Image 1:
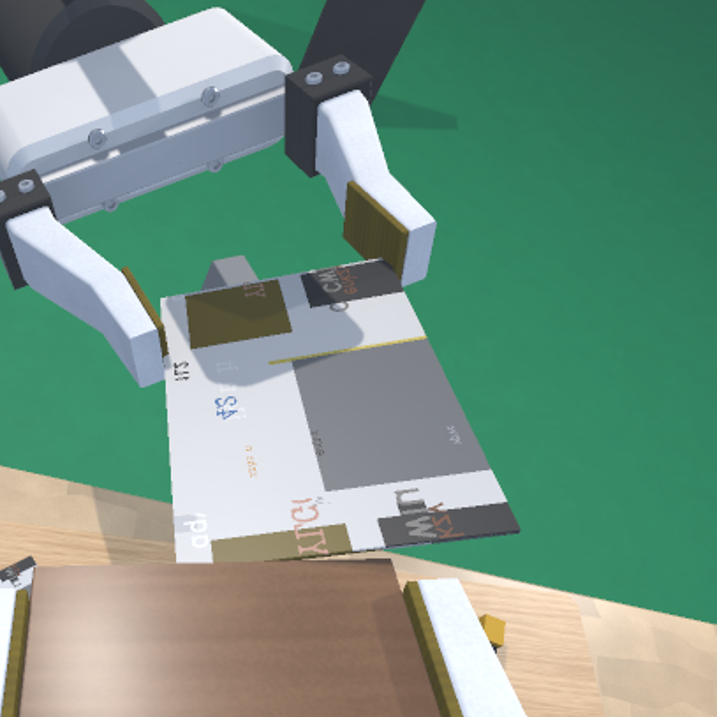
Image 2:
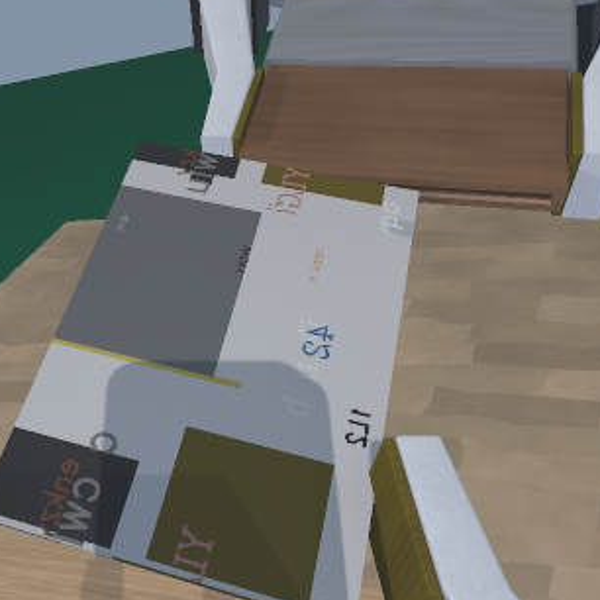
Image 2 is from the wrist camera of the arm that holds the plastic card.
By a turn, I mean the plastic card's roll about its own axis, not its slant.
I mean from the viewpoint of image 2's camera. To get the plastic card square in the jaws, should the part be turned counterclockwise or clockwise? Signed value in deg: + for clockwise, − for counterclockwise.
1

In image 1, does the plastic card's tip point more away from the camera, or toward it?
Toward

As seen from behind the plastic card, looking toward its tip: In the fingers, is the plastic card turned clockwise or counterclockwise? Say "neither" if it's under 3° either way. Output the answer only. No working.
neither

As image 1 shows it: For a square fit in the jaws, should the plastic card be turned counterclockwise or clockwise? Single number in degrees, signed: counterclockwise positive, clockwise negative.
1

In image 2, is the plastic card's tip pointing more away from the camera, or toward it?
Away
